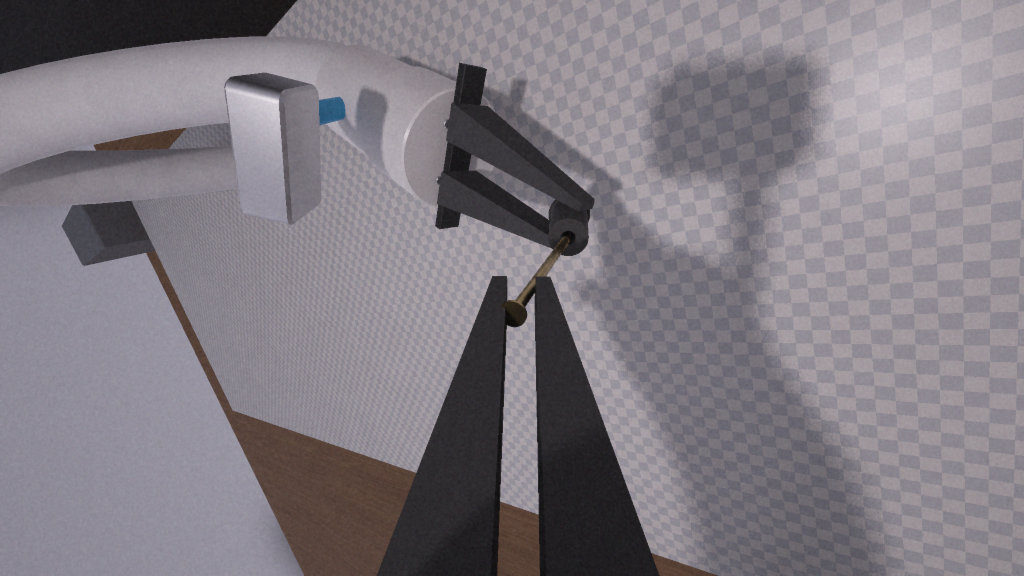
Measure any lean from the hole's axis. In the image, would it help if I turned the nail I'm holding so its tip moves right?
No
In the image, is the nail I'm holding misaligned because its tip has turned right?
Yes
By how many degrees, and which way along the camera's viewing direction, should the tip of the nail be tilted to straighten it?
7° toward the camera
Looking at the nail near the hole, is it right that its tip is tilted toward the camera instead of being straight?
No
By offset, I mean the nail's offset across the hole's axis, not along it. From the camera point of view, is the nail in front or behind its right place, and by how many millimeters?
In front, 1.2 mm
